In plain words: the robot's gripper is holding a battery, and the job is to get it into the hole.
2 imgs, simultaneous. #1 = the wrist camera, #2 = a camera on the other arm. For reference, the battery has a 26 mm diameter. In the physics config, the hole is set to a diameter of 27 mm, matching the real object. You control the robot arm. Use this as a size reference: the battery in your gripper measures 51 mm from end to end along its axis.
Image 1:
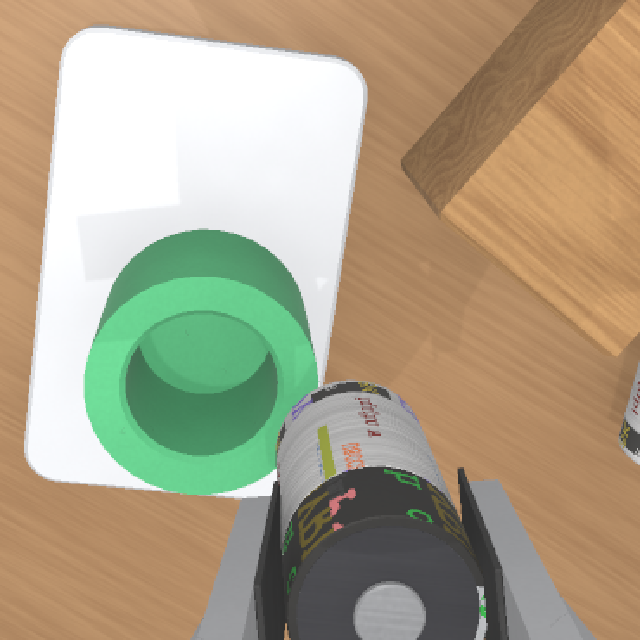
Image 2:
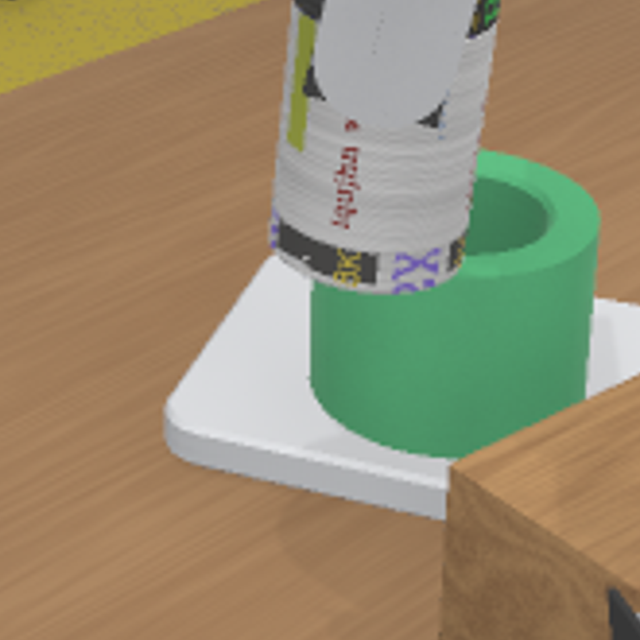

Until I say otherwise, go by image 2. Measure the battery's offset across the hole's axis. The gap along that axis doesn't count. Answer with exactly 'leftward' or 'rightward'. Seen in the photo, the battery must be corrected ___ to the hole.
rightward

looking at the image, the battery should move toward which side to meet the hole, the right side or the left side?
the right side

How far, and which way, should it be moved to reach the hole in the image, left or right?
12.2 mm right

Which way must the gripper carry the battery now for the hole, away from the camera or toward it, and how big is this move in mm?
Away from the camera, 24.6 mm.

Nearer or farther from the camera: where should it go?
farther

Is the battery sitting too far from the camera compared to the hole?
No

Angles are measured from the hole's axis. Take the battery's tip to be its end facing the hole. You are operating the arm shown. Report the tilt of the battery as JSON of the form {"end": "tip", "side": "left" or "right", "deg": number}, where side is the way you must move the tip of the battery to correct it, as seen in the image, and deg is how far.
{"end": "tip", "side": "right", "deg": 4}
